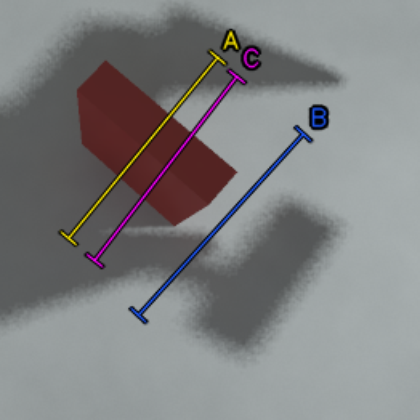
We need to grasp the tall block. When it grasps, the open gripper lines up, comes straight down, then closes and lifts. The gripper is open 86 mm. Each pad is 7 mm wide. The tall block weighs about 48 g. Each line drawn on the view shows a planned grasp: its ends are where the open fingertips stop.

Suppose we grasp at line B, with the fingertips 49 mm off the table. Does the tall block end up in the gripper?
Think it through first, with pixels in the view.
Open fingertips: [138, 315] and [303, 134]
Way in: clear.
Between the pads: nothing. They close 5 mm to the side of it.
Answer: No.
